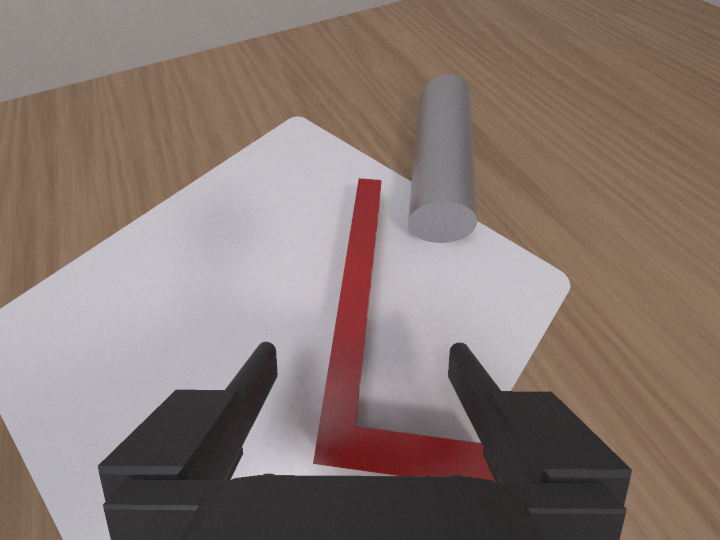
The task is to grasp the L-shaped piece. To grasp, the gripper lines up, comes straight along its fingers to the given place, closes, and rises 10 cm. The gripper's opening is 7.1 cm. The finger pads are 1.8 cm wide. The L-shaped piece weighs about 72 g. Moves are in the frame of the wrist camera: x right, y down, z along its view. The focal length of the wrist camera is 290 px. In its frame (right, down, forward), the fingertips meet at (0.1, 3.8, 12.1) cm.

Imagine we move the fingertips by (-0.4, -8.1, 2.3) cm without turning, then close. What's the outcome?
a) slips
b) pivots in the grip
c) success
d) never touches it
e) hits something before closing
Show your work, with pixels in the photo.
Open fingertips: (283, 184) and (426, 184)
Their height above the table: 5.8 cm
Way in: clear.
Between the pads: nothing. They close 3.7 cm short of it.
Answer: d
